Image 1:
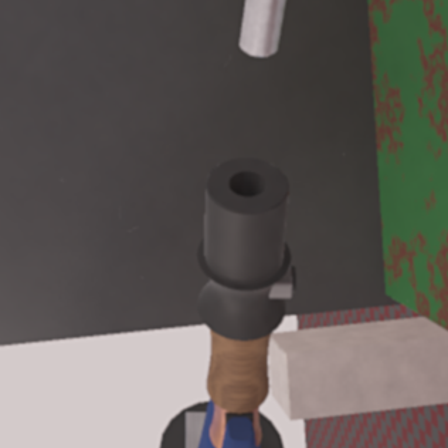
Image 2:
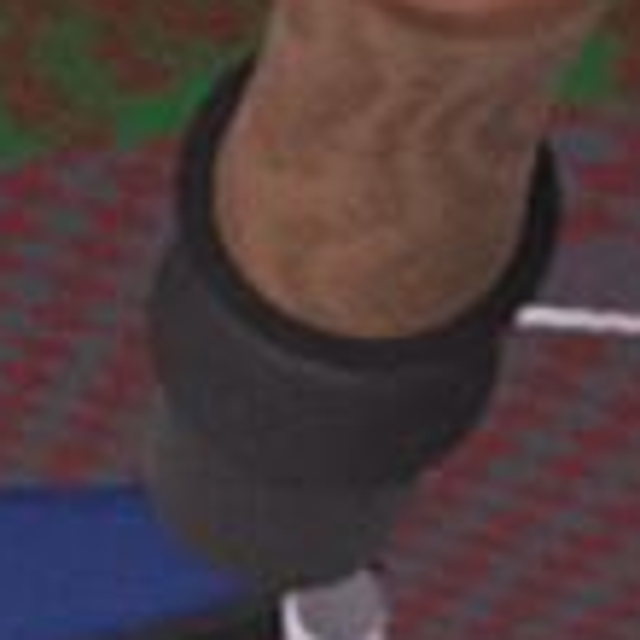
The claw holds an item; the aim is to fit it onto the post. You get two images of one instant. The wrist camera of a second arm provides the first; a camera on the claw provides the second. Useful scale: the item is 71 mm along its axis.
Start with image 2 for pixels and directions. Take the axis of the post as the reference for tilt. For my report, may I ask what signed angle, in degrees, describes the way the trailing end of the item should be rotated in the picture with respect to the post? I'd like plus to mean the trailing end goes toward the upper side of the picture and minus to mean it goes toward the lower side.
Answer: -5°

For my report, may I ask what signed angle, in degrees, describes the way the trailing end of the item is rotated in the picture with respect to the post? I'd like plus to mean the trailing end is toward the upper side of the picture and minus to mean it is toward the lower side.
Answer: +5°

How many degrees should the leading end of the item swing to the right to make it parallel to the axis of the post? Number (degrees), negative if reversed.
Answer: +7

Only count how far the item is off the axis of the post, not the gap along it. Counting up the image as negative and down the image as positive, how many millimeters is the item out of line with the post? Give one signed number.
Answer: -1.3 mm

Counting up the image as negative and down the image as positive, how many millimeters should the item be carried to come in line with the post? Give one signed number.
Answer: +1.3 mm

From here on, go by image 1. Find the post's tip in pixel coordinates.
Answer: [258, 49]

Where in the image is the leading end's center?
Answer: [247, 183]

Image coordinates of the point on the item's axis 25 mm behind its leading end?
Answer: [242, 288]

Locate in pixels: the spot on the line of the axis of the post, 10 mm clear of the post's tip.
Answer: [249, 107]

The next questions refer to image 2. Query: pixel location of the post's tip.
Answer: [336, 605]

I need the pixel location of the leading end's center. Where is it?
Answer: [280, 467]

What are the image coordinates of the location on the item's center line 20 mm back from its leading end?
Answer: [336, 294]

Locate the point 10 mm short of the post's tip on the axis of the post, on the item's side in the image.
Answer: [340, 557]

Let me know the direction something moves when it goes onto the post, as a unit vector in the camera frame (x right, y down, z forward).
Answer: [0.09, 0.25, 0.96]

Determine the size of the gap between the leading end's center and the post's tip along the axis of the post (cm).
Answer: 2.20 cm

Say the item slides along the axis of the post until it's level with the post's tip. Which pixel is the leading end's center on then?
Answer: [279, 583]

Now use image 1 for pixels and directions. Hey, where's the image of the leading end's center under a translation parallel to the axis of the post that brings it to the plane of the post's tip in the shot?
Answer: [267, 59]

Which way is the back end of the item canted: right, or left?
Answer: It's canted right.

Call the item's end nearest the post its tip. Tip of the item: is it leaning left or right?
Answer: Left.
